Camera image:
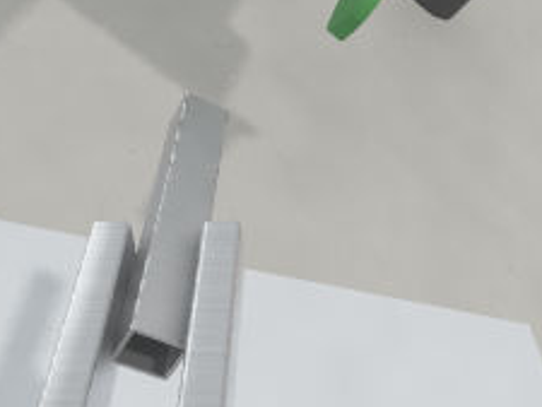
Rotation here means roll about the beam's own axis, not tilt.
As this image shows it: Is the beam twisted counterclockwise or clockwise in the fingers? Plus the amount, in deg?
30° clockwise
